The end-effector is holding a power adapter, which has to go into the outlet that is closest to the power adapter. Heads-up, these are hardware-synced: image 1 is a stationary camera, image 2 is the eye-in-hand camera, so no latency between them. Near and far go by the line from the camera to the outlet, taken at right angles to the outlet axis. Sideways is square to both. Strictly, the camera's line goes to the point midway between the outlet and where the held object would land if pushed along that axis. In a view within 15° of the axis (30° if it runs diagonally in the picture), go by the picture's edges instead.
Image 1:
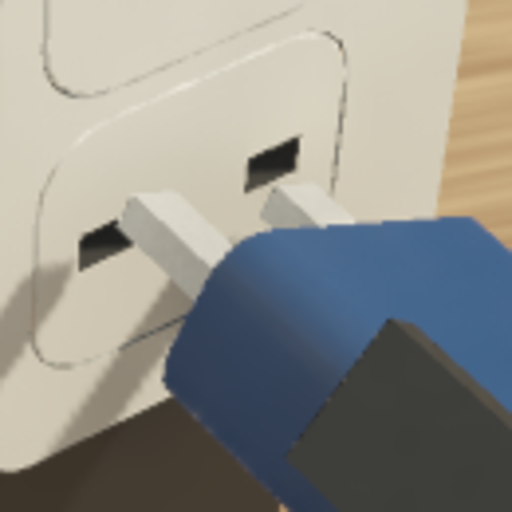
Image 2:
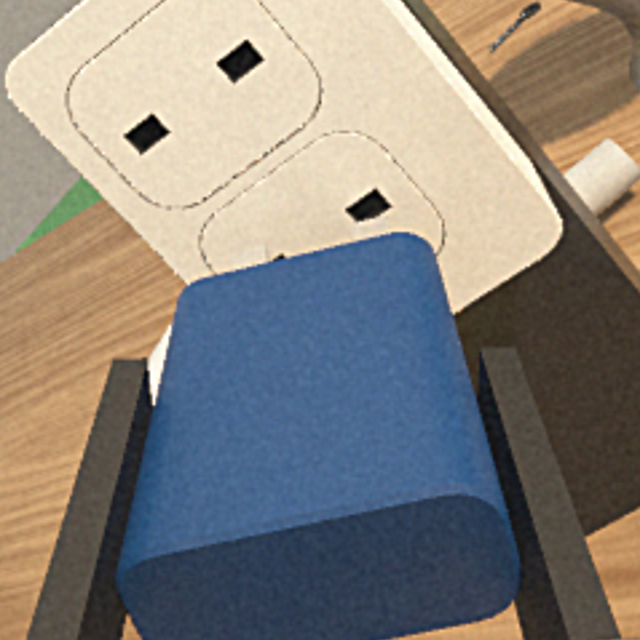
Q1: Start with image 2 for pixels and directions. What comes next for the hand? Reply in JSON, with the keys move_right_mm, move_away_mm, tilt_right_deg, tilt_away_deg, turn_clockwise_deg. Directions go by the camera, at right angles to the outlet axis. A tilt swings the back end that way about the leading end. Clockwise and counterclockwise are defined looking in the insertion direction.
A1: {"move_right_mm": 1.8, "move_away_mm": 2.0, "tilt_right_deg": -3, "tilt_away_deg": -3, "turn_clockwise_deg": -24}
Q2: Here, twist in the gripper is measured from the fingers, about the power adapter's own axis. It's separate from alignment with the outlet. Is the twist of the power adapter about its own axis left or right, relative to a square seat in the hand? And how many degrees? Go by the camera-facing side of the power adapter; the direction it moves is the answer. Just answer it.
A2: left, 14 deg
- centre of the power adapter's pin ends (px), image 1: [215, 201]
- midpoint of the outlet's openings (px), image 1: [190, 202]
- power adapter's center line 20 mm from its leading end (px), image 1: [340, 317]
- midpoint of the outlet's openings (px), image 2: [321, 240]
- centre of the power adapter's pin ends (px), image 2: [311, 241]
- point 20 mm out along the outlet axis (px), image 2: [317, 307]
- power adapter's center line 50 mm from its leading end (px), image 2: [317, 489]
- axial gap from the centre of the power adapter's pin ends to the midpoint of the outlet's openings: 3.8 mm
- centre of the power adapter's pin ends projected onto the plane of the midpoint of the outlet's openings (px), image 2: [312, 230]
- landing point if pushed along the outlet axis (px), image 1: [192, 182]
